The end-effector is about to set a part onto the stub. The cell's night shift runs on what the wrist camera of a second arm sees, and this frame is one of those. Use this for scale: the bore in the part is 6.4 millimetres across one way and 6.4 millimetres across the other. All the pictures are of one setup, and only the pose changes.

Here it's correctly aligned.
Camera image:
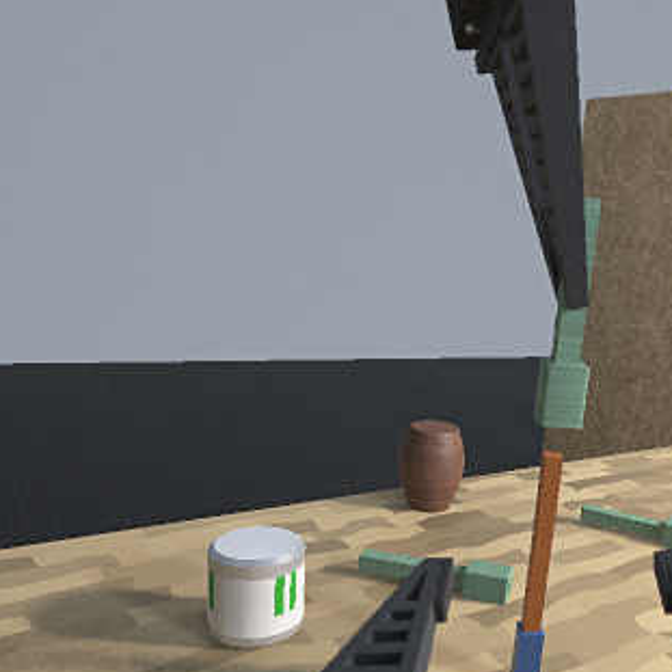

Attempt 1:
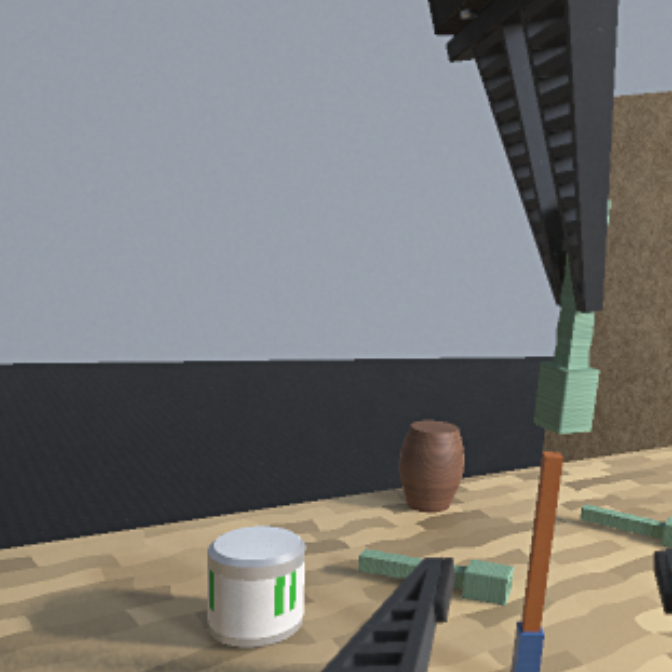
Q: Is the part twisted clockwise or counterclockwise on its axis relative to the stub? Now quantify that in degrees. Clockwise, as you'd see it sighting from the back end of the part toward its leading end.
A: 27° counterclockwise

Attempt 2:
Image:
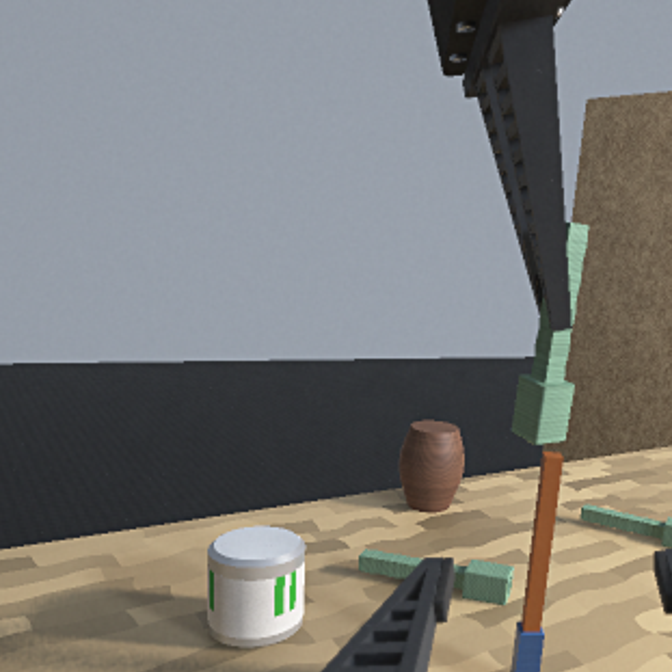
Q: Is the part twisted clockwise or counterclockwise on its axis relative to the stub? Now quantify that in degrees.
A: 30° counterclockwise

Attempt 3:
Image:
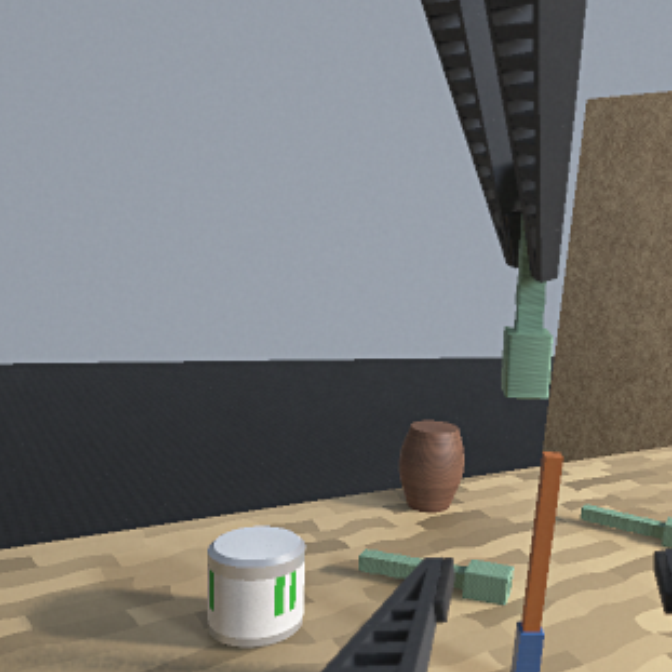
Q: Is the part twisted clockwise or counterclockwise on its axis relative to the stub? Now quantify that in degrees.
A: 0°

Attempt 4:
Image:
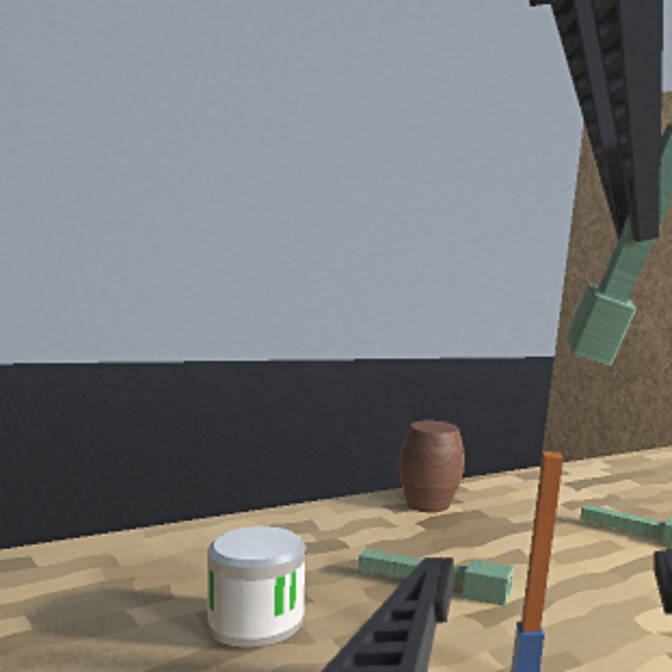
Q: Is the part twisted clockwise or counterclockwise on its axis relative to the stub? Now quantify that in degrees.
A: 0°

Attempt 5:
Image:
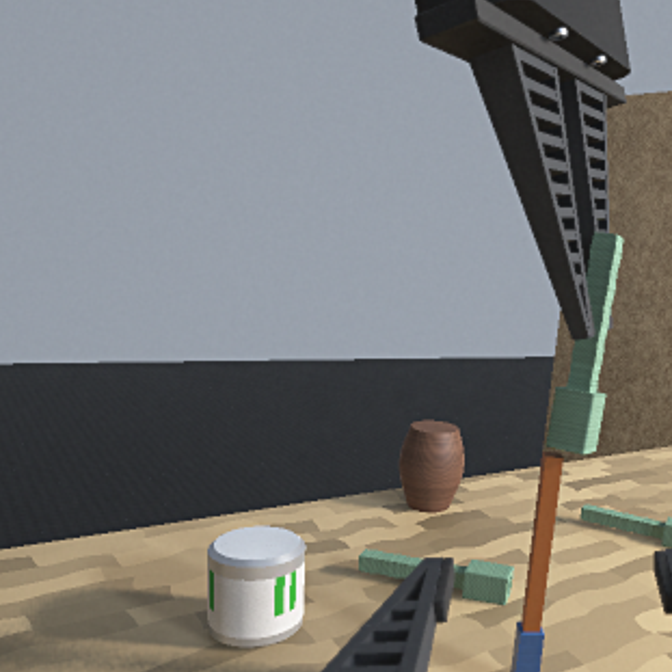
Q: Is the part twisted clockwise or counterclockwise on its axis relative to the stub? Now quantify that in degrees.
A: 33° clockwise

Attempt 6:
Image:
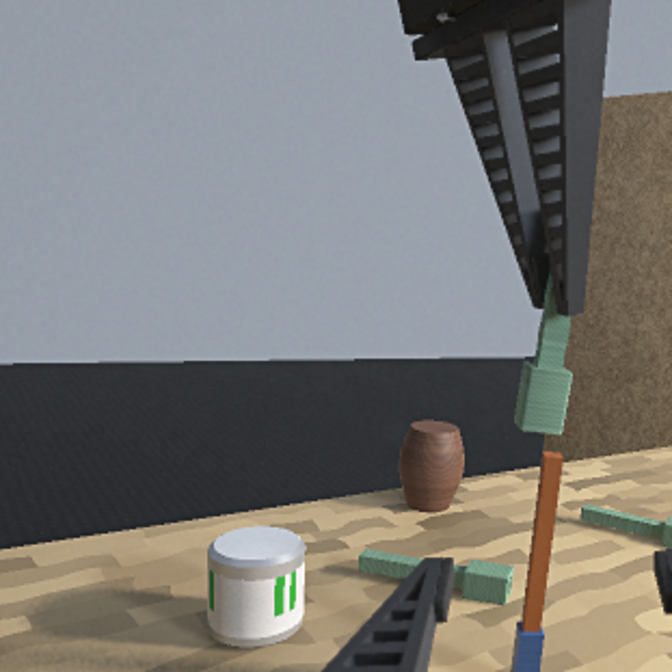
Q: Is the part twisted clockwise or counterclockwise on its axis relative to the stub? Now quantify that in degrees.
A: 1° counterclockwise

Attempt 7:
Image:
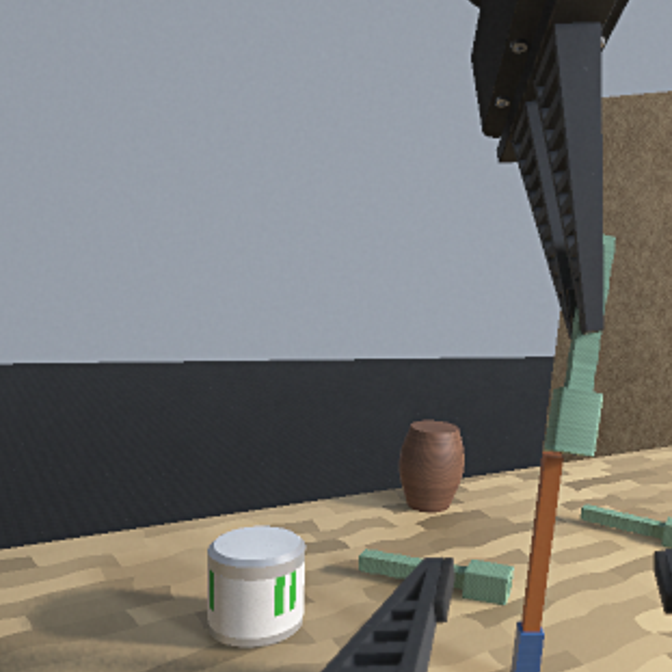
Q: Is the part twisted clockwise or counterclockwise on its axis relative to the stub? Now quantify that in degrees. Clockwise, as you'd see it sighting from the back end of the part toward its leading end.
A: 1° clockwise
